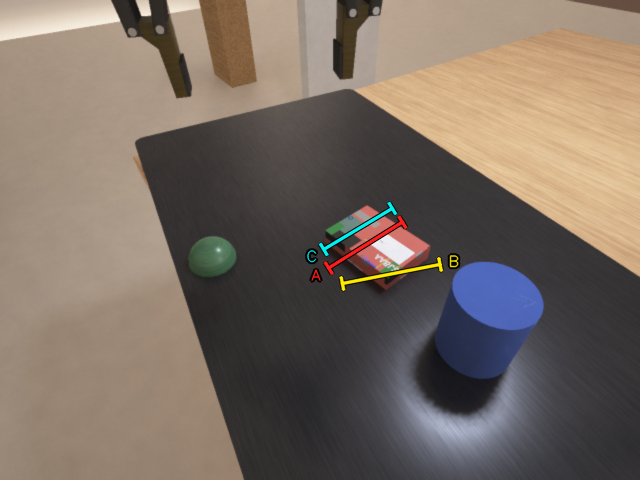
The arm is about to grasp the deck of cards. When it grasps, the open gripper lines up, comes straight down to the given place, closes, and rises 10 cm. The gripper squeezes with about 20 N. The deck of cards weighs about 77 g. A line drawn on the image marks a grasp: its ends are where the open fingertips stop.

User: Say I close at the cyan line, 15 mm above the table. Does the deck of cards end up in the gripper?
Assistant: Yes.
